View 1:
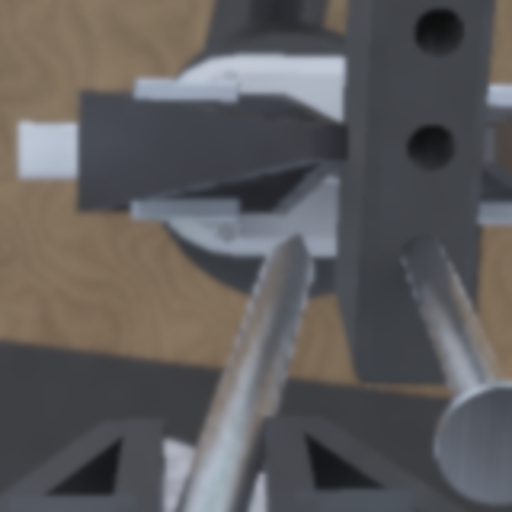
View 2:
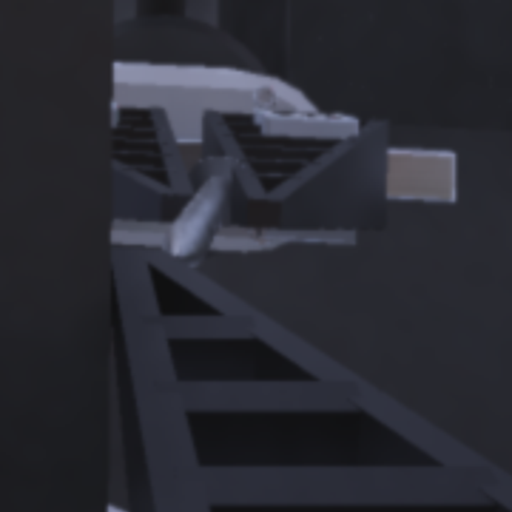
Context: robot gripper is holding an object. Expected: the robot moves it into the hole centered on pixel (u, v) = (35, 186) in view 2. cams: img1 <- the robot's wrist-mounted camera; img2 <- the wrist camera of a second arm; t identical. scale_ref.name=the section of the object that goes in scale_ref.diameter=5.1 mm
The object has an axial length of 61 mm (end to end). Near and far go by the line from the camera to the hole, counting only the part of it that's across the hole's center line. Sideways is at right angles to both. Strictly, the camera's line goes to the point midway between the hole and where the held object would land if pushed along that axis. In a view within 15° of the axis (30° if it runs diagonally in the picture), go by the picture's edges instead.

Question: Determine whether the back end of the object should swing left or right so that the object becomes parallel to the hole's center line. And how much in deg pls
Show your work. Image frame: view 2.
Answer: Tip at (176, 257)
50 mm back along its center line: (213, 200)
If it were straight, that would be at (149, 194)
The difference has a component of 63.5 px right
At about 6.62 px/mm, that's 63.5 / 6.62 = 9.6 mm
Its back end leans asin(9.6 / 50) = 11° that way, so its tip points left
Final answer: 11 degrees left

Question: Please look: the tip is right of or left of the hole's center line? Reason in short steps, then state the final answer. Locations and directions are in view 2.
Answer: Tip at (176, 257), hole at (35, 186)
Gap along the axis ≈ 6.9 mm
Pushed straight in, it lands at (182, 270)
Its miss has a component of 147.1 px right
Scale that way ≈ 9.75 px/mm
Offset = 147.1 / 9.75 = 15.1 mm
Final answer: Right

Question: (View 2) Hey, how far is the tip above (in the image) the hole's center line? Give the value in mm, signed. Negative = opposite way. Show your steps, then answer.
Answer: Tip at (176, 257), hole at (35, 186)
Gap along the axis ≈ 6.9 mm
Pushed straight in, it lands at (182, 270)
Its miss has a component of 83.3 px down in the image
Scale that way ≈ 9.9 px/mm
Offset = 83.3 / 9.9 = 8.4 mm
Final answer: -8.4
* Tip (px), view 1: (298, 236)
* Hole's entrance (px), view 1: (431, 147)
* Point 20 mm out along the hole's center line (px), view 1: (466, 212)
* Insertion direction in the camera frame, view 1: [-0.02, -0.28, 0.96]
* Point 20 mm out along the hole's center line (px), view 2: (42, 164)
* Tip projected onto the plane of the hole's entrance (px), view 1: (293, 213)
